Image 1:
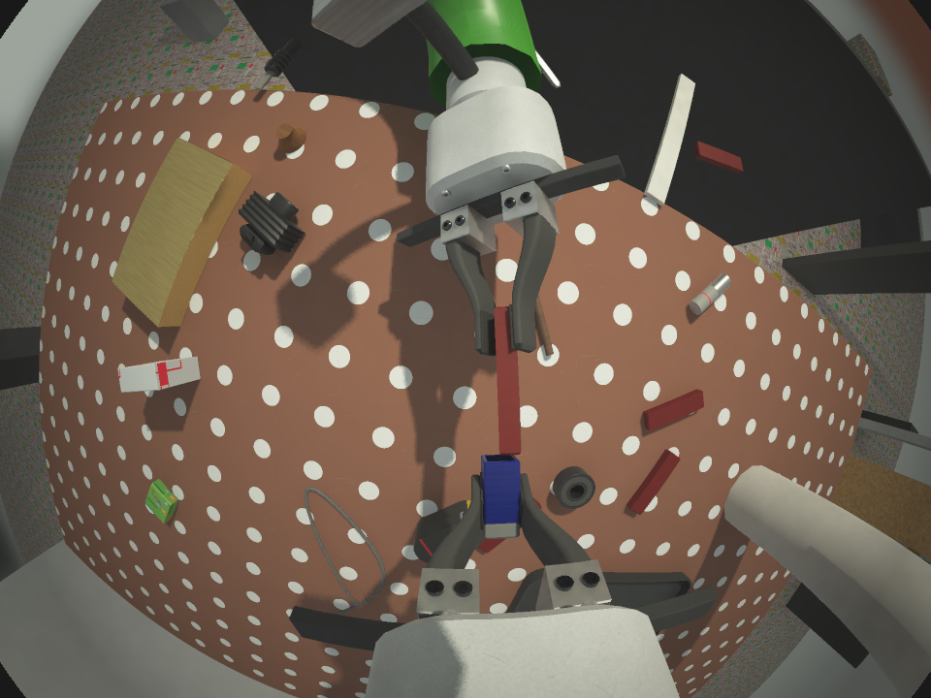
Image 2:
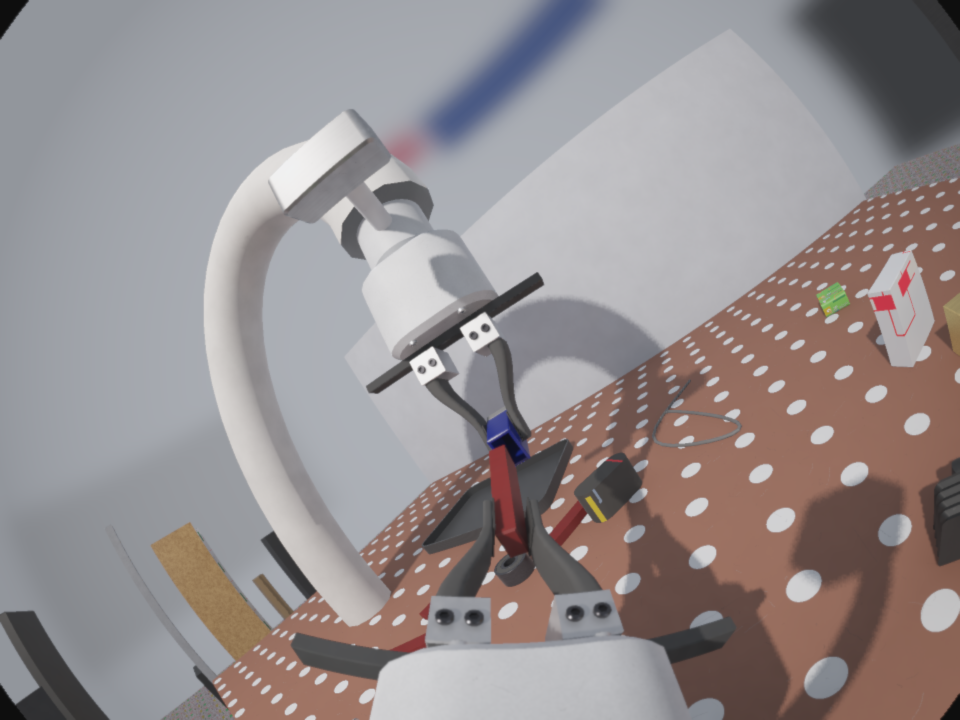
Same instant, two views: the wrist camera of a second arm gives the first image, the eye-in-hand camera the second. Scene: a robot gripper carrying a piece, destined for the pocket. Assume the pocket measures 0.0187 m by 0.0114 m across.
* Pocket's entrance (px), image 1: (499, 457)
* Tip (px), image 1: (510, 453)
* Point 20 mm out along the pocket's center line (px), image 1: (498, 411)
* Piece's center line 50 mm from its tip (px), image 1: (506, 341)
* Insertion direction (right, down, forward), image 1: [0.02, 0.99, -0.16]
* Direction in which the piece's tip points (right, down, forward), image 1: [0.02, 0.98, -0.21]
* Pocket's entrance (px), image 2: (508, 450)
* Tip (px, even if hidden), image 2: (502, 458)
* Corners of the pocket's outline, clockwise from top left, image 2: (490, 443), (508, 432), (527, 457), (509, 467)
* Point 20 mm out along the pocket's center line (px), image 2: (510, 470)
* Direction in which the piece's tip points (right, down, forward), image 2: [-0.02, -0.31, 0.95]
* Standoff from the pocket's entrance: 0.0014 m
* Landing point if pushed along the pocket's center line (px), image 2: (502, 457)
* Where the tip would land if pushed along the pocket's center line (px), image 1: (511, 456)
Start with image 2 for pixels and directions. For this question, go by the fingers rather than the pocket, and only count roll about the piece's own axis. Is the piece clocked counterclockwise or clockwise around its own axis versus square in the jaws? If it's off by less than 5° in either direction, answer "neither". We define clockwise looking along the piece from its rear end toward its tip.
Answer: Counterclockwise
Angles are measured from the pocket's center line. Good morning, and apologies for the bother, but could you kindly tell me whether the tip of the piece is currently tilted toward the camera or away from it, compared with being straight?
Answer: Toward
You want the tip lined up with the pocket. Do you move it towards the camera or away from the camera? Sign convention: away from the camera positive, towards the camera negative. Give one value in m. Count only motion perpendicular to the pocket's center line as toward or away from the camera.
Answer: -0.0039
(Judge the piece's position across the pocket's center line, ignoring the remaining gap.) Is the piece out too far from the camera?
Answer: Yes
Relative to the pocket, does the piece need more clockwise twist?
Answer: No.
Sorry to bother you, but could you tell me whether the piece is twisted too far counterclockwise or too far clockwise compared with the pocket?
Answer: Clockwise
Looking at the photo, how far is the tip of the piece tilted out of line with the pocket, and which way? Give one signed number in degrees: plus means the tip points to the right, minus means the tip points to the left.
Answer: -2°
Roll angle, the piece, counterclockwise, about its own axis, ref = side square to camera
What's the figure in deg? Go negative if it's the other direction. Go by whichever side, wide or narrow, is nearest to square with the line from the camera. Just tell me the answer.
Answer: 17
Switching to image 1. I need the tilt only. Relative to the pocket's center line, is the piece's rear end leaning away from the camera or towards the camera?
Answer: Away
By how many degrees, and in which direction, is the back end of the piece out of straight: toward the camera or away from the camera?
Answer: 3°, away from the camera
